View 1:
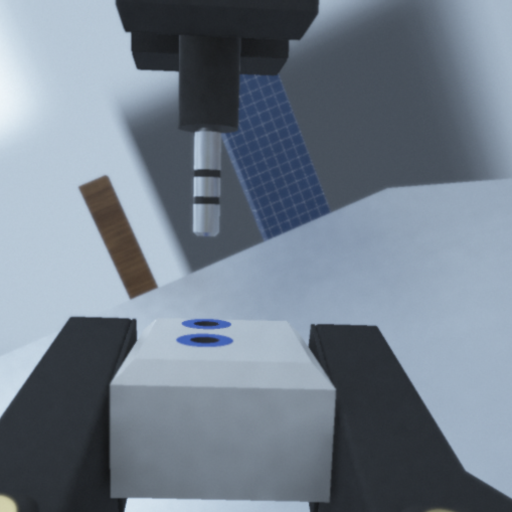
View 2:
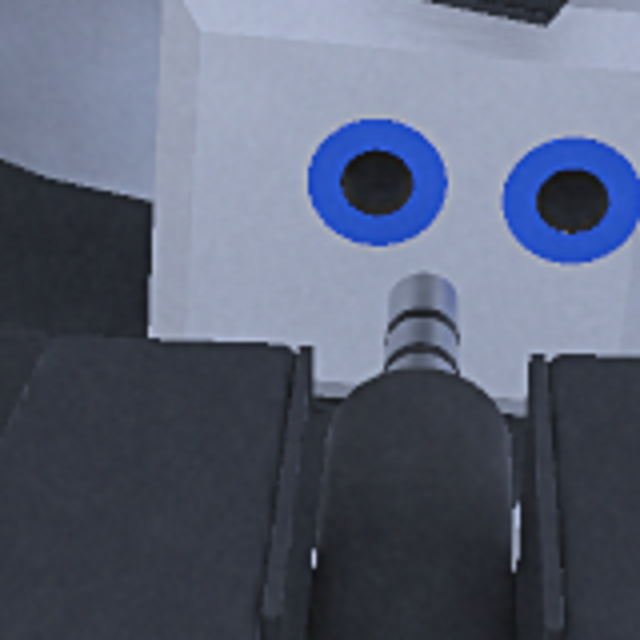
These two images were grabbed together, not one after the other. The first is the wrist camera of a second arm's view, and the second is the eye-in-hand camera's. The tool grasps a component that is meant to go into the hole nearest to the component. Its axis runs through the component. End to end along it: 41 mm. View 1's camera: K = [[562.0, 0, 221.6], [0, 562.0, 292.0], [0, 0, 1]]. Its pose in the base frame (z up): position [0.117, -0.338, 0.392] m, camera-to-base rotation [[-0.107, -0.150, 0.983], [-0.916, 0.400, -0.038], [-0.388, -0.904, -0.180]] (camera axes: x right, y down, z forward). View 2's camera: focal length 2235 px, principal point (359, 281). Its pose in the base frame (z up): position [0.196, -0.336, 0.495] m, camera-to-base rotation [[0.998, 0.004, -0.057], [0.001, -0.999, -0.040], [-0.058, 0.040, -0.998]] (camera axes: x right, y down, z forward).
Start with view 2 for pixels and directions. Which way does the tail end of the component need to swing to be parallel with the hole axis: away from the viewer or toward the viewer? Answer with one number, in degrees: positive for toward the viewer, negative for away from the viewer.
0
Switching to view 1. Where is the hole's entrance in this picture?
(204, 340)
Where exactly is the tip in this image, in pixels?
(206, 235)
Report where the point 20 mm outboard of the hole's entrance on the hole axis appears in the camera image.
(207, 188)
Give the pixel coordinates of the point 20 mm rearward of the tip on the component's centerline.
(209, 81)
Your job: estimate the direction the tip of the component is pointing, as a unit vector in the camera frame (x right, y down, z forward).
[-0.02, 0.99, 0.14]
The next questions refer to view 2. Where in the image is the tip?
(423, 299)
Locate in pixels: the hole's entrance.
(377, 182)
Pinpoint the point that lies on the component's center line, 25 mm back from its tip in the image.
(413, 591)
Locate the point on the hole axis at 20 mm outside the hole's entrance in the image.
(357, 358)
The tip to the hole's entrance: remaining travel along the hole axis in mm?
13.8 mm
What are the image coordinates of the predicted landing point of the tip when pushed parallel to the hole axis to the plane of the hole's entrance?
(430, 185)
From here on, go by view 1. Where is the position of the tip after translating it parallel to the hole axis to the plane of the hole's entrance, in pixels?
(204, 335)
